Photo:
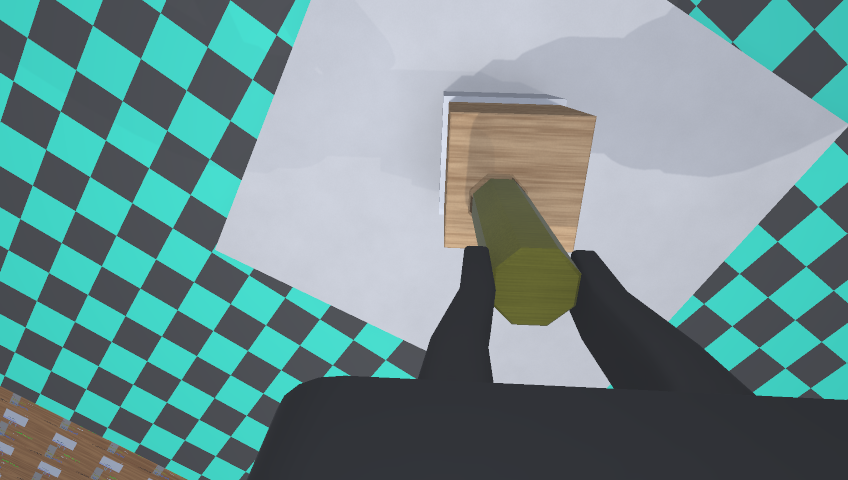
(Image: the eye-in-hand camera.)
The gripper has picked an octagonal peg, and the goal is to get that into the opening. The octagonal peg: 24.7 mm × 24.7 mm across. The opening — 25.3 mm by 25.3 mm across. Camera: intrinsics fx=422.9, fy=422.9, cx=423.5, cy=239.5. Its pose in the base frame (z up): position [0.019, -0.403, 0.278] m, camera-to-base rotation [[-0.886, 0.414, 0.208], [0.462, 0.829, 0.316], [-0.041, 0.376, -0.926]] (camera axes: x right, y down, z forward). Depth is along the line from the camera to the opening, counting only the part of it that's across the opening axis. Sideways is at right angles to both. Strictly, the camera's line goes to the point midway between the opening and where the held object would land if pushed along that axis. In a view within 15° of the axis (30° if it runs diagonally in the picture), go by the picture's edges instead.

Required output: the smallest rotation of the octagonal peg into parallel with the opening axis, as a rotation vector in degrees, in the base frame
[0, 0, 0]

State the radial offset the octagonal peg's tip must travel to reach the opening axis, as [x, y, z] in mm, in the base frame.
[0.3, 0.0, 0.0]

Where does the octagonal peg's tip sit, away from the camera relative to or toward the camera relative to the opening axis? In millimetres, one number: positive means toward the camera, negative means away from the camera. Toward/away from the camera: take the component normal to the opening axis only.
0

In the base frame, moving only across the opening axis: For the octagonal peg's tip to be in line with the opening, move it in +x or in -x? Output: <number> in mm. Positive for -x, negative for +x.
0
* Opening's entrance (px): (497, 202)
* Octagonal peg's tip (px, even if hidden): (499, 204)
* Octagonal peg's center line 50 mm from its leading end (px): (517, 247)
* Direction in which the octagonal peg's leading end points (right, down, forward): [0.04, -0.37, 0.93]
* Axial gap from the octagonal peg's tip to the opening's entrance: 4 mm
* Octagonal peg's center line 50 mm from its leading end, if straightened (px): (516, 247)
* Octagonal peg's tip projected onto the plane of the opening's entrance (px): (498, 202)
